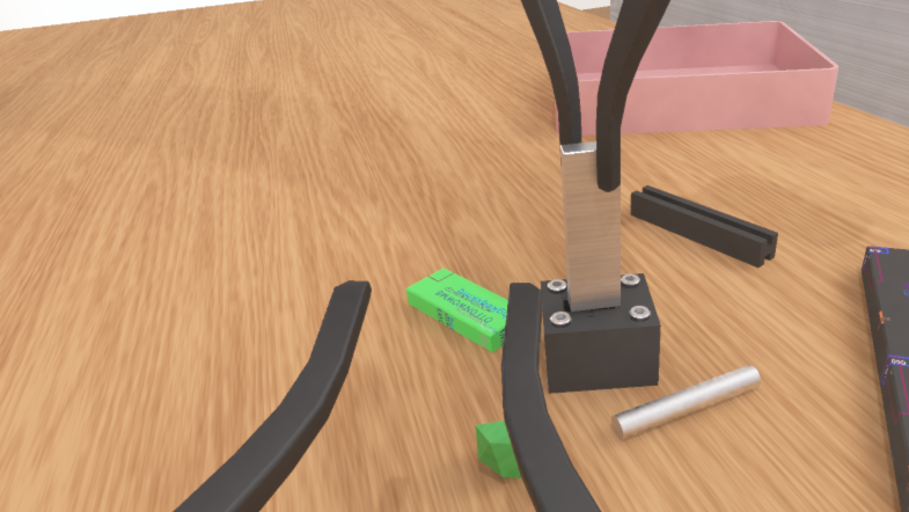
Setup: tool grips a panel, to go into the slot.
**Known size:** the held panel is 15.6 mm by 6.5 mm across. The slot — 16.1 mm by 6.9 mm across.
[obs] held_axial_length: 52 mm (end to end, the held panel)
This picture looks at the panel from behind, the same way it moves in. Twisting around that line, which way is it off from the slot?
Counterclockwise.
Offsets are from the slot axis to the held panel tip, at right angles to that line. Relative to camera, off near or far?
Near
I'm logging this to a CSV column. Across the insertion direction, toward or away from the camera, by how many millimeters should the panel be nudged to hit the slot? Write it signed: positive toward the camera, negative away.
-2.3
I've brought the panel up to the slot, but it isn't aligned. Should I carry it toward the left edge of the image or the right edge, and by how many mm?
The left edge, 1.6 mm
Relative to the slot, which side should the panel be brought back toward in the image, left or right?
Left
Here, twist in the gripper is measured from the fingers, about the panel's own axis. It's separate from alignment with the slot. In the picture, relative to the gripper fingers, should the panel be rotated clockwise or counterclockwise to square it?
It should be rotated counterclockwise.
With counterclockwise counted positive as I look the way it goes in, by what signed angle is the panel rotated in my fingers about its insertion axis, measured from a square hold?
-31°
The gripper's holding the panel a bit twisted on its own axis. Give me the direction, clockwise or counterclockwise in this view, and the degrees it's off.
Clockwise, 31°
